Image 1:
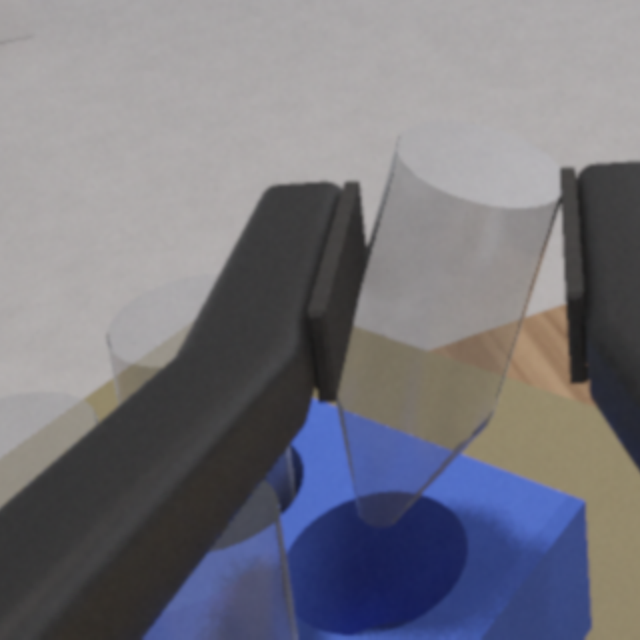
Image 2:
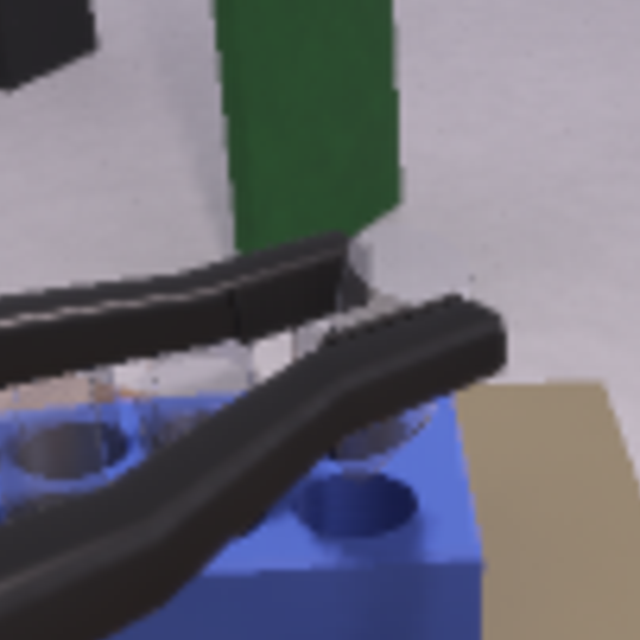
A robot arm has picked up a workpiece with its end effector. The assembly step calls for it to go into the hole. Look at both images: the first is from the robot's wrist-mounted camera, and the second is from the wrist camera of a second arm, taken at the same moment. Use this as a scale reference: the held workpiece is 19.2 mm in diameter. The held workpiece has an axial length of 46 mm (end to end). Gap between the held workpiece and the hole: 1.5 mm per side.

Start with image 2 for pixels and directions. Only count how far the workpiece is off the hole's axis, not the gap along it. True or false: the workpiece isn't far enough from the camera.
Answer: True

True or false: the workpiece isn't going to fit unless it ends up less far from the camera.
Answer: False

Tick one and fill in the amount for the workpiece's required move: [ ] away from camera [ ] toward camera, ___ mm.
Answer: Away from camera, 0.9 mm

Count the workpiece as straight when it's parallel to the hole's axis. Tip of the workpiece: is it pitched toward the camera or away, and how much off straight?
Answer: Away, 14.7°

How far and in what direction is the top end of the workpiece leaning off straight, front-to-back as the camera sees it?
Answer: 14.7° toward the camera

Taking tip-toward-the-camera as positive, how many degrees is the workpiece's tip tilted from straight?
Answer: -14.7 degrees

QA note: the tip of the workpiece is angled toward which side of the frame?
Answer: Left

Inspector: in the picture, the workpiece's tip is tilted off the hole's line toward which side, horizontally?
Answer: Left

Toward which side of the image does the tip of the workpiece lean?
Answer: Left
